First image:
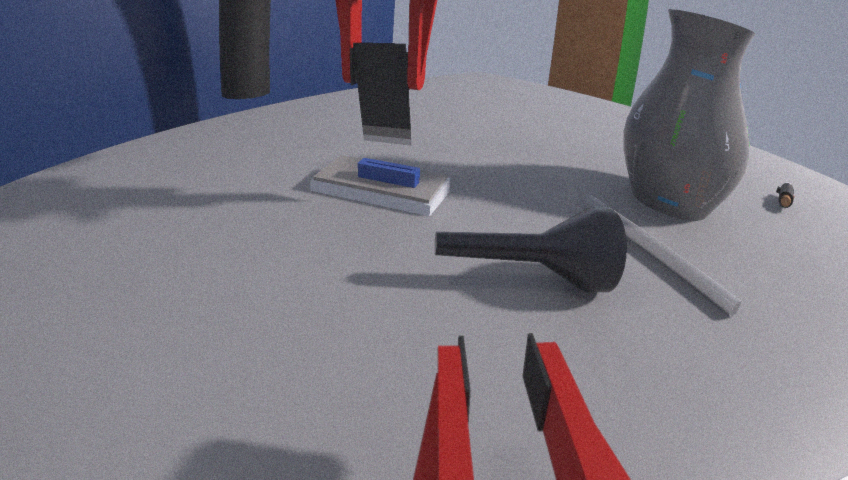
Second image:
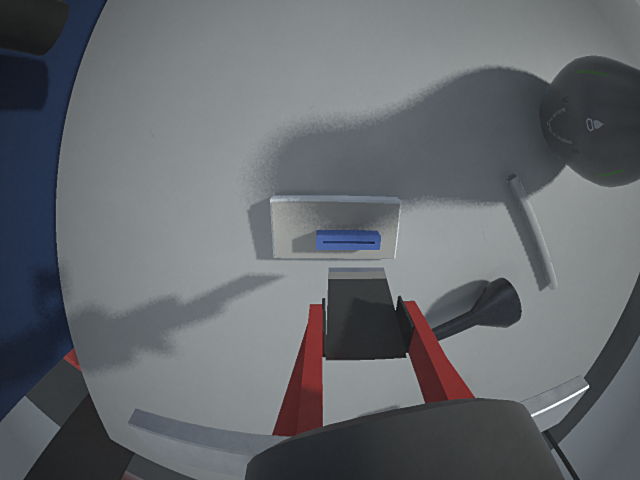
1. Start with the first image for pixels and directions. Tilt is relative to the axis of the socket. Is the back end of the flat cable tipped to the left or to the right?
left
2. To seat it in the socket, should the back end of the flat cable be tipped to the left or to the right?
right
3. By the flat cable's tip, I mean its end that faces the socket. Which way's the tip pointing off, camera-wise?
Away from the camera.
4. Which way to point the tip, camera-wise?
Toward the camera.
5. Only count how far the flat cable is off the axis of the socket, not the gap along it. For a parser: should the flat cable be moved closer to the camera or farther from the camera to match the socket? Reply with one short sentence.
It should be moved farther from the camera.
